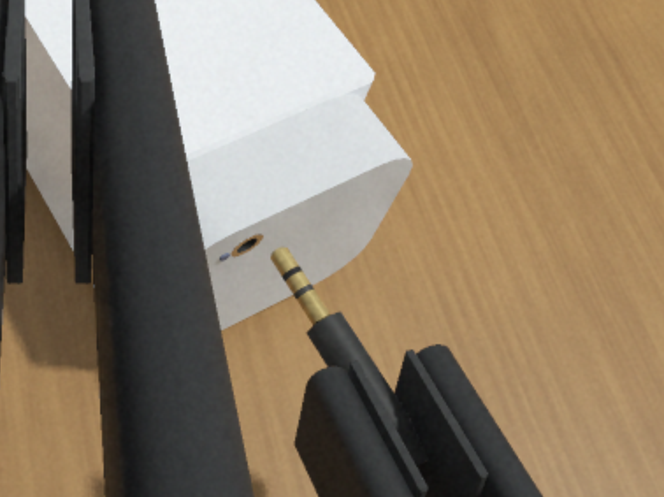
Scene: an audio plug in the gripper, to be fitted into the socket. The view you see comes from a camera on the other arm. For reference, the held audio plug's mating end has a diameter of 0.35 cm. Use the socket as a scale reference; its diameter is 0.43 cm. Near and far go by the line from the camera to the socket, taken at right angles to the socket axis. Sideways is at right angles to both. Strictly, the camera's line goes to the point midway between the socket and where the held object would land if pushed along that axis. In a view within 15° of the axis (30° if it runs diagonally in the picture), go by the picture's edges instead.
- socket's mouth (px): (247, 245)
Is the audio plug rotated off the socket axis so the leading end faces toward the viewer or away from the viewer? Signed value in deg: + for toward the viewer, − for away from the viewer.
3
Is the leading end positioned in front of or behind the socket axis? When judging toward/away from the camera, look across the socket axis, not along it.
in front
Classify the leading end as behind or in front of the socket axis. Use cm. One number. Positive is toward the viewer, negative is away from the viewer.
0.8
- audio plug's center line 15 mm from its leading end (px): (327, 328)
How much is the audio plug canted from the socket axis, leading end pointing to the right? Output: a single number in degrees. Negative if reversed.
2
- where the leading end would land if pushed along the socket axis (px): (257, 222)
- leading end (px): (277, 250)
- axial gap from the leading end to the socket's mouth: 0.6 cm
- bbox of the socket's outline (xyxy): [237, 238, 257, 252]
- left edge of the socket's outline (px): (237, 251)
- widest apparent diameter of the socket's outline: 24 px
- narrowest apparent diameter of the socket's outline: 7 px
